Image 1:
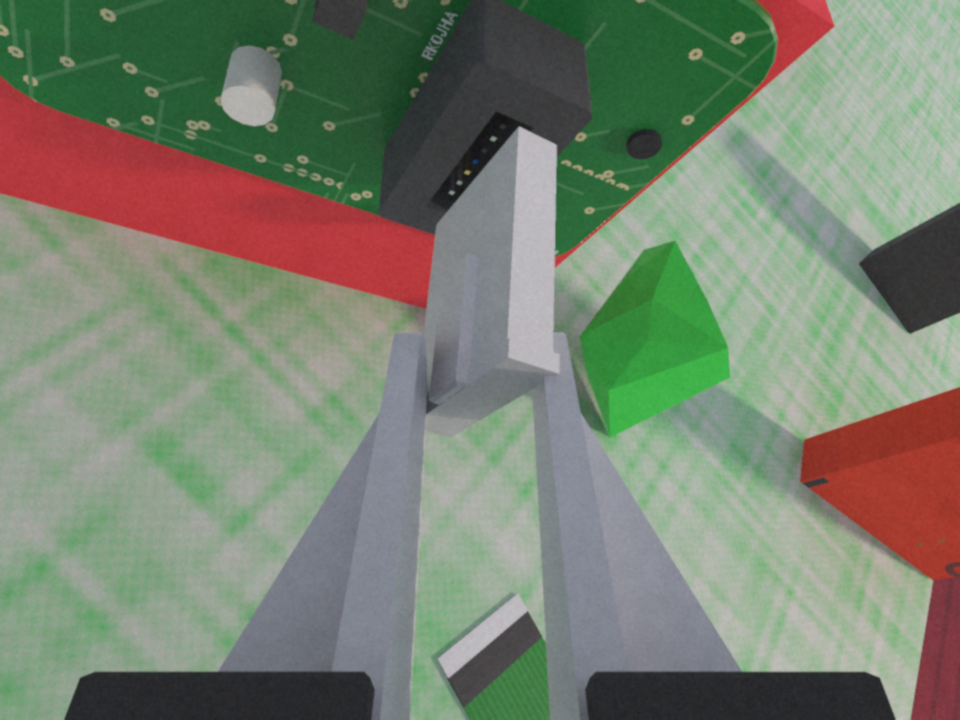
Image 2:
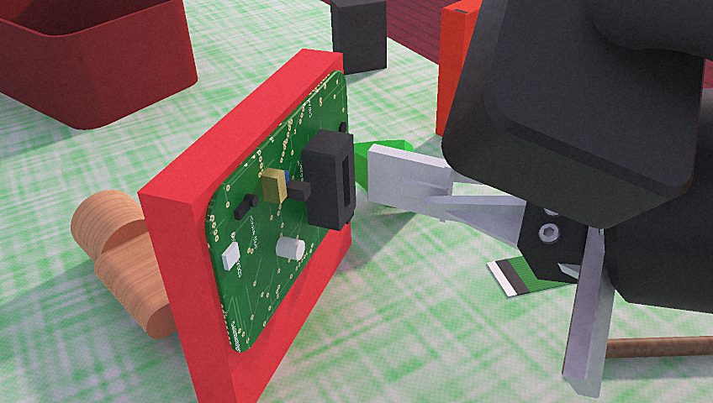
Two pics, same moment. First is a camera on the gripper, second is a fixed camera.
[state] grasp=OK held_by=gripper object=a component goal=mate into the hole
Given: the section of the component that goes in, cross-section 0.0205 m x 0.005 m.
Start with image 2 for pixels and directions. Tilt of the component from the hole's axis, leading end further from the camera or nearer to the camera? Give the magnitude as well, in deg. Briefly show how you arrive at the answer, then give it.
If it were straight, the component would be seen about 73° from end-on
It's seen about 71° from end-on
Its rear end leans 73 - 71 = 2° nearer to the camera, so its leading end points further from the camera
Answer: 2 deg further
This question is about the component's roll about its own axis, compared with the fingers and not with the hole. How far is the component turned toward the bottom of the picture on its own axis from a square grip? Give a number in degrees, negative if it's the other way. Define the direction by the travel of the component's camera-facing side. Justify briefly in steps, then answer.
Across its leading end, its midline runs from (369, 196) to (370, 146)
Square in the fingers, that would run from (375, 186) to (364, 157)
So it's rolled about 29° toward the top of the picture
Answer: -29
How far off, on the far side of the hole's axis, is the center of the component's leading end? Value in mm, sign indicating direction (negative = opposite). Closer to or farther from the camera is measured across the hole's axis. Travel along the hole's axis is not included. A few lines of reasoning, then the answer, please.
Image 2: leading end at (370, 172), hole at (346, 183)
Image 1: leading end at (491, 186), hole at (475, 169)
Let g be the gap along the axis, d the offset away from image 2's camera, and s the offset downward in image 2
s ≈ -5.4 mm
In image 2 it looks 7.3 mm out along the axis: 0.94 g + 0.33 d = 7.3
In image 1 it looks 1.9 mm across the axis (right is positive): 0.44 d - 0.9 s = 1.9
Solving: g = 10.1 mm, d = -6.7 mm
Answer: -6.7
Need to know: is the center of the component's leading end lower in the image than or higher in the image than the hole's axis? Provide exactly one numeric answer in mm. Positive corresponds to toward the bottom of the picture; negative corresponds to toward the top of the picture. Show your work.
Leading end at (370, 172), hole at (346, 183)
Gap along the axis ≈ 10.1 mm
Pushed straight in, it lands at (343, 167)
Its miss has a component of 15.1 px toward the top of the picture
Scale that way ≈ 2.81 px/mm
Offset = 15.1 / 2.81 = 5.4 mm
Answer: -5.4
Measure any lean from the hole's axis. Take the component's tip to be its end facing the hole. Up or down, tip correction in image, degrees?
Down 3°
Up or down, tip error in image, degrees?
Up 3°
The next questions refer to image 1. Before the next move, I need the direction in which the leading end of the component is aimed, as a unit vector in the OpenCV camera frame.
[0.06, -0.89, 0.45]
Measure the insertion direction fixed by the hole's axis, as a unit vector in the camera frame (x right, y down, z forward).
[0.00, -0.90, 0.44]
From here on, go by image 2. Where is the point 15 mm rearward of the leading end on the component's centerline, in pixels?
(410, 182)
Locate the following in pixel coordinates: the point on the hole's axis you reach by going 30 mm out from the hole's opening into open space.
(426, 198)
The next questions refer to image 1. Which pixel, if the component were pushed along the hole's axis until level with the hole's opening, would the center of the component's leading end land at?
(490, 125)
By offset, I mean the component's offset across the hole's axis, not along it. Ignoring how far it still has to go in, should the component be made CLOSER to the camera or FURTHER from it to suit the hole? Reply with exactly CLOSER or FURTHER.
FURTHER
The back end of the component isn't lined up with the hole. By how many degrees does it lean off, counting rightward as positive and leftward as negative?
-4°
